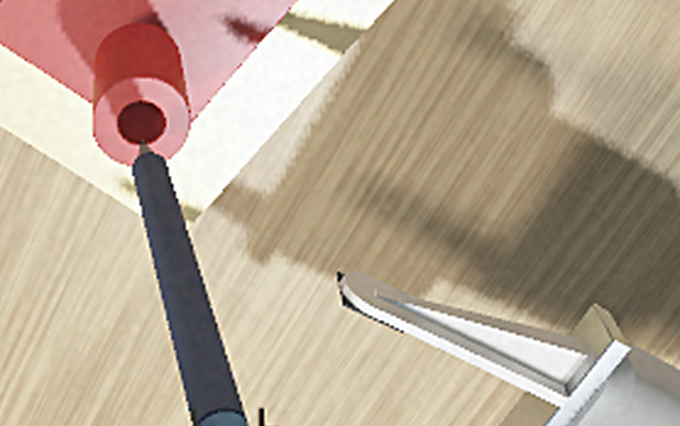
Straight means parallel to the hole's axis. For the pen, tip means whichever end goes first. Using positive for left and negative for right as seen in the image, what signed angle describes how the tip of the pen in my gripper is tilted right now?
5°
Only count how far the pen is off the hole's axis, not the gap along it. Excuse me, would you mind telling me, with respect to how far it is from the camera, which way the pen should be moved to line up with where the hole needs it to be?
Nearer the camera
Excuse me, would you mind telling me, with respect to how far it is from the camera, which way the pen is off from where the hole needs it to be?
Too far from the camera
